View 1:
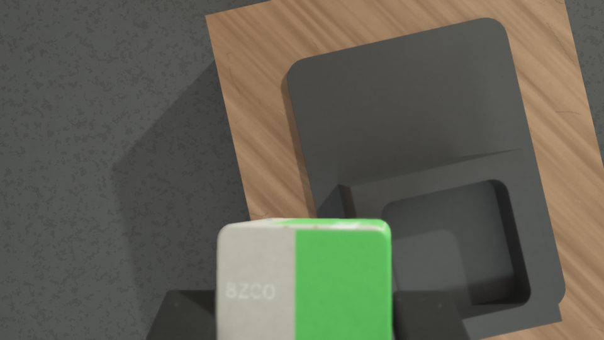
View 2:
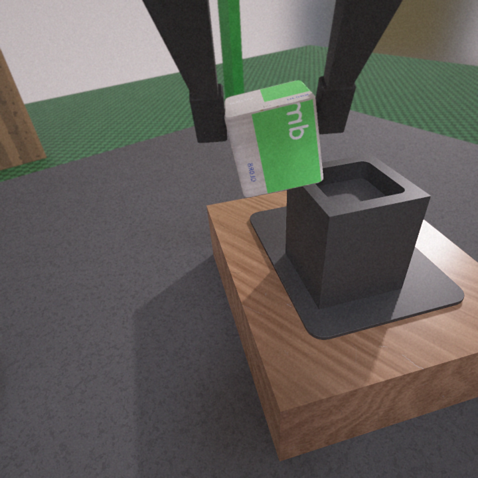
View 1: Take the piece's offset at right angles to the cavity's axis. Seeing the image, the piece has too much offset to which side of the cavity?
The left
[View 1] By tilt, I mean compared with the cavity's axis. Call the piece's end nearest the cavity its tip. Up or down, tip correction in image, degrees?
Up 3°
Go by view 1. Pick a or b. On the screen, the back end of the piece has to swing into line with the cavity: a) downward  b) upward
a
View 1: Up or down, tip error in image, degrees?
Down 3°
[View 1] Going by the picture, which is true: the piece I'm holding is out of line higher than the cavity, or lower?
lower
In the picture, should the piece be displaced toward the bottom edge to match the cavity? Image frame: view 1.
No
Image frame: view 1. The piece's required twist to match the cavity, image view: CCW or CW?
CCW
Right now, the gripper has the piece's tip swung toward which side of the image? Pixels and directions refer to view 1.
Right
